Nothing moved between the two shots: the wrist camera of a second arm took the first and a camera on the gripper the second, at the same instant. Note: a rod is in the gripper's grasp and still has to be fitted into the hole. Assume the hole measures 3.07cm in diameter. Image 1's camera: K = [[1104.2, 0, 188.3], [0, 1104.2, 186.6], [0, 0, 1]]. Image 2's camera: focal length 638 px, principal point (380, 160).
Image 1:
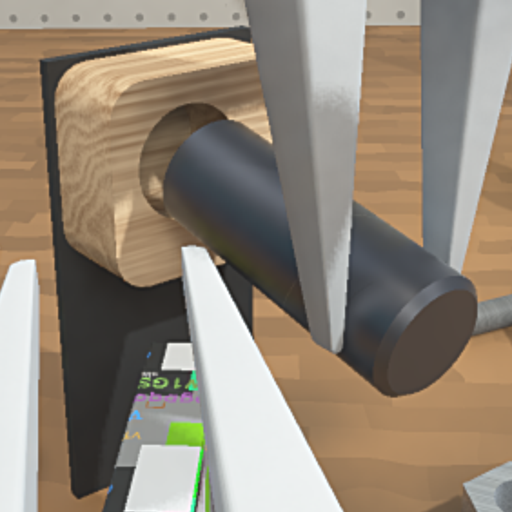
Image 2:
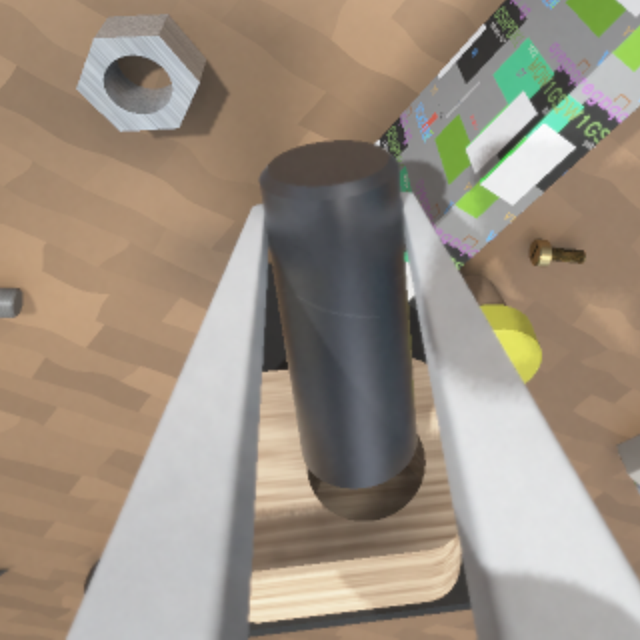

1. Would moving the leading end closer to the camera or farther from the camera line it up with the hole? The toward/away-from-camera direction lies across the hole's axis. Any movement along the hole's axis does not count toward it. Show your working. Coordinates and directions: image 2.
Image 2: leading end at (360, 445), hole at (366, 460)
Image 1: leading end at (206, 169), hole at (189, 161)
Let g be the gap along the axis, d the offset away from image 2's camera, and s the offset to the right in image 2
s ≈ -1.2 mm
In image 2 it looks 3.5 mm out along the axis: 0.5 g + 0.86 d + 0.01 s = 3.5
In image 1 it looks 0.2 mm across the axis (down is positive): 0.86 d + 0.5 s = 0.2
Solving: g = 5.4 mm, d = 0.9 mm
=> closer

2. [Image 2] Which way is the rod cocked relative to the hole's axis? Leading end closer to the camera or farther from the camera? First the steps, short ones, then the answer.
Leading end at (360, 445)
50 mm back along its center line: (341, 276)
If it were straight, that would be at (348, 310)
The difference has a component of 38.1 px farther from the camera
At about 3.38 px/mm, that's 38.1 / 3.38 = 11.3 mm
Its tail end leans asin(11.3 / 50) = 13° that way, so its leading end points closer to the camera
=> closer

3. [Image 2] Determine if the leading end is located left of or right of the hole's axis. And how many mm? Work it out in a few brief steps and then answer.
Leading end at (360, 445), hole at (366, 460)
Gap along the axis ≈ 5.4 mm
Pushed straight in, it lands at (361, 457)
Its miss has a component of 4.8 px left
Scale that way ≈ 3.87 px/mm
Offset = 4.8 / 3.87 = 1.2 mm
=> left, 1.2 mm

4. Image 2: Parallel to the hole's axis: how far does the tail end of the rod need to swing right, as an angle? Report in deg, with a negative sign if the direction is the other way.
1

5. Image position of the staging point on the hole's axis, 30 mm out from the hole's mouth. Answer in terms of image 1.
(263, 193)

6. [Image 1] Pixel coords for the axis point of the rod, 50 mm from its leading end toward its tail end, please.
(340, 271)

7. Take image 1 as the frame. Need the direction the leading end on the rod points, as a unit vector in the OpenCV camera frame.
[-0.58, -0.46, 0.67]

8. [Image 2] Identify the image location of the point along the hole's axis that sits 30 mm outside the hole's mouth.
(360, 388)

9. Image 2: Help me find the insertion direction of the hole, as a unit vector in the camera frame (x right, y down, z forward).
[0.03, 0.82, 0.57]

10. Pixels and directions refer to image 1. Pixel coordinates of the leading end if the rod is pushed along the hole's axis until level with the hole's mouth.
(194, 164)
